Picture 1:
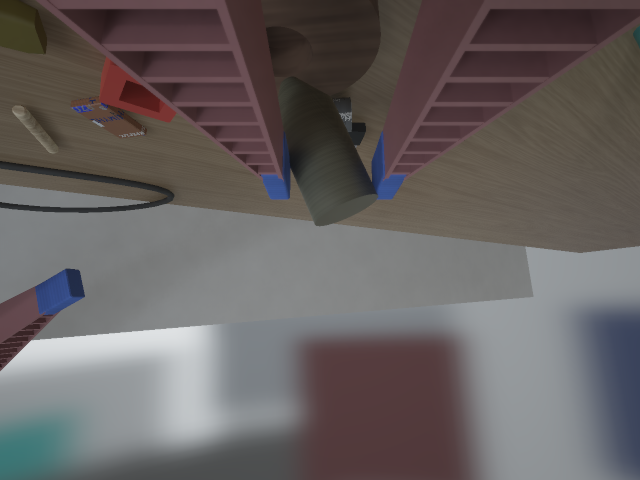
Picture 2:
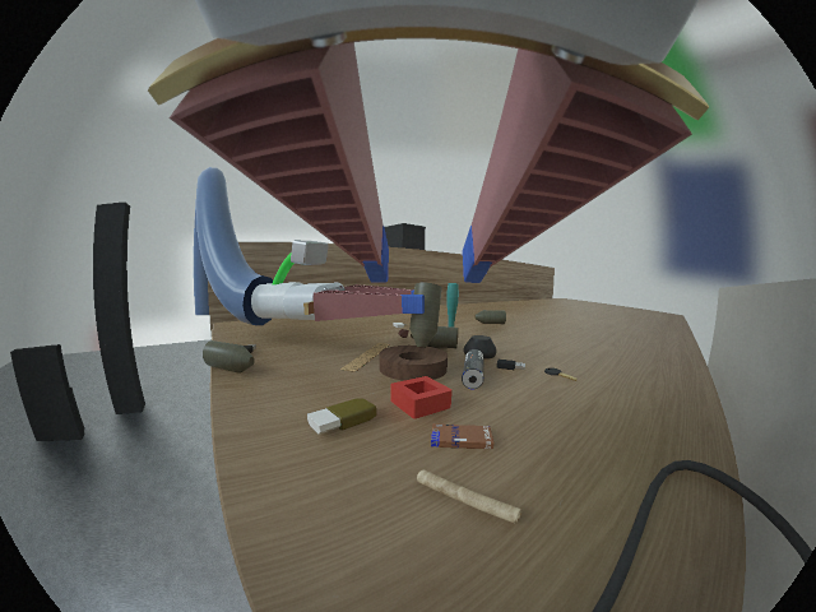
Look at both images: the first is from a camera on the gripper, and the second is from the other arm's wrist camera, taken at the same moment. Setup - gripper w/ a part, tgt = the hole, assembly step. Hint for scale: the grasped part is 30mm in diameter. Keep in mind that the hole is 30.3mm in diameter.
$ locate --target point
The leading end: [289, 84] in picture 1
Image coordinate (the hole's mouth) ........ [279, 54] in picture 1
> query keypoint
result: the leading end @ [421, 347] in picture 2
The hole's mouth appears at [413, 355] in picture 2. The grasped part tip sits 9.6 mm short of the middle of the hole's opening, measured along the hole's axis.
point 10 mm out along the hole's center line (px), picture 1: [279, 74]
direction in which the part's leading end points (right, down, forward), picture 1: [-0.39, -0.91, 0.17]
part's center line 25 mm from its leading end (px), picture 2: [424, 324]
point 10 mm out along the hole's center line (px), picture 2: [413, 346]
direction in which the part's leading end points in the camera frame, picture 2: [-0.12, 0.98, -0.18]
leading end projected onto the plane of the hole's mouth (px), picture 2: [421, 355]
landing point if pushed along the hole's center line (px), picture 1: [288, 65]
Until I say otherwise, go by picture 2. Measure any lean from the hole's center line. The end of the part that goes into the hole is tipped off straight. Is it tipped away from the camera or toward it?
toward
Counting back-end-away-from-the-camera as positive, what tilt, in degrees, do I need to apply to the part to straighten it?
-19 degrees
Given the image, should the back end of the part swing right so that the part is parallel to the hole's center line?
no
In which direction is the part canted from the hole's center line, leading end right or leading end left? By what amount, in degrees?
5° left
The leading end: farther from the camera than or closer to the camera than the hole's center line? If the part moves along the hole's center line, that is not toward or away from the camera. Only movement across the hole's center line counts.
farther
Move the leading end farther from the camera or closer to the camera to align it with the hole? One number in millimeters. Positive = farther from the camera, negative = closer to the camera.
-1
